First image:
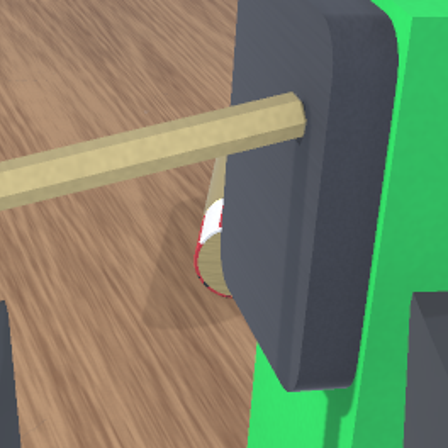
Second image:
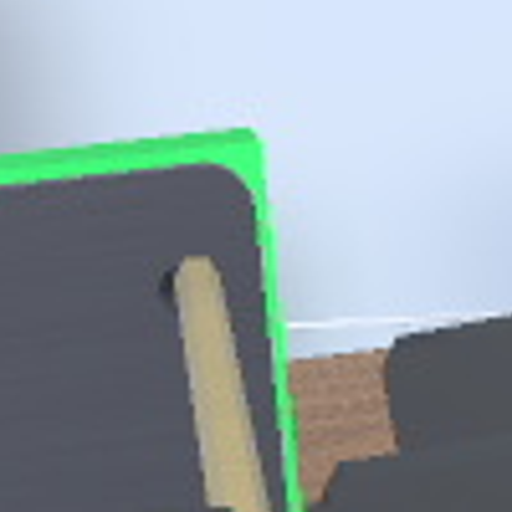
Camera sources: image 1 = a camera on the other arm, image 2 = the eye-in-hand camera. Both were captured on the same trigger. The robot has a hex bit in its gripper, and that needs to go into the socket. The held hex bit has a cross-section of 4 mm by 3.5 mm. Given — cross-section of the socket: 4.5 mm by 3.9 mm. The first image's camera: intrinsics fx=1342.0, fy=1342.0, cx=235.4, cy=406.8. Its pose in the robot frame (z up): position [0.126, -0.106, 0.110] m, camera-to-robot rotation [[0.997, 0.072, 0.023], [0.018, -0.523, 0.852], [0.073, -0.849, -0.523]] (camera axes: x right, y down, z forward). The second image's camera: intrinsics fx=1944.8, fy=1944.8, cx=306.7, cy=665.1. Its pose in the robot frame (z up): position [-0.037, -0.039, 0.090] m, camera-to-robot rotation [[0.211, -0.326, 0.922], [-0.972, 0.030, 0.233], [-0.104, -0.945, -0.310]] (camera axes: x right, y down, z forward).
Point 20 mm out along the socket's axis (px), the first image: [80, 125]
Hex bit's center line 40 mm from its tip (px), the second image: [229, 454]

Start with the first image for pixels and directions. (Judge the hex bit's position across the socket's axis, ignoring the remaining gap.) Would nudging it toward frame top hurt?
Yes

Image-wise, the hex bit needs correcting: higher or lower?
Lower
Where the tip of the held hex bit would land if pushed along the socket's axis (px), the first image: [304, 113]
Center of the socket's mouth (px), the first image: [298, 120]

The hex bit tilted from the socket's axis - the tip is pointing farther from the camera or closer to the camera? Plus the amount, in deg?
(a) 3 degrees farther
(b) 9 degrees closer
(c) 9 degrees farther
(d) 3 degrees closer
d

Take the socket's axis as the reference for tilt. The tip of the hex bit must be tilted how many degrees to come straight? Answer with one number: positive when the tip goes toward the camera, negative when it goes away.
-3°
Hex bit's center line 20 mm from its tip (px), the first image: [83, 166]
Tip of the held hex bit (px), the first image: [300, 113]
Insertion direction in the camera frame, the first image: [0.96, -0.07, 0.25]

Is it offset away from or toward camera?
Toward

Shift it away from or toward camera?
Away
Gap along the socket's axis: 0 mm
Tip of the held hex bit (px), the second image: [196, 276]
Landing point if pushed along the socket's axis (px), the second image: [196, 275]
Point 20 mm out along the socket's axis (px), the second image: [181, 321]
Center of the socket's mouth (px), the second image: [180, 291]
